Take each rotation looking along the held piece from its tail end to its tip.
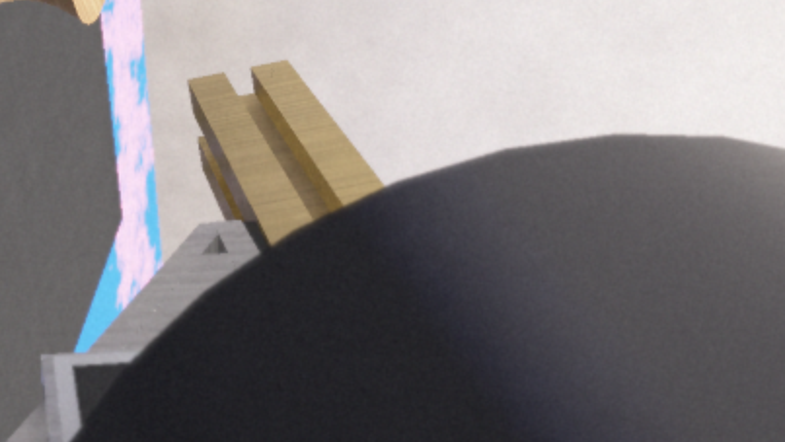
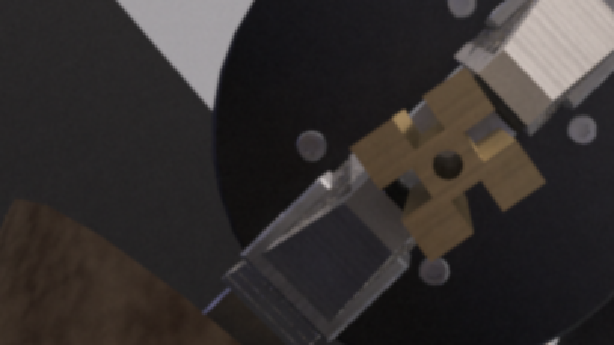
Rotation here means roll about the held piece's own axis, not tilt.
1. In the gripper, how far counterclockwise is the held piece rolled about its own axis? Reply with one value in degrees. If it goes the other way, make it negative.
9
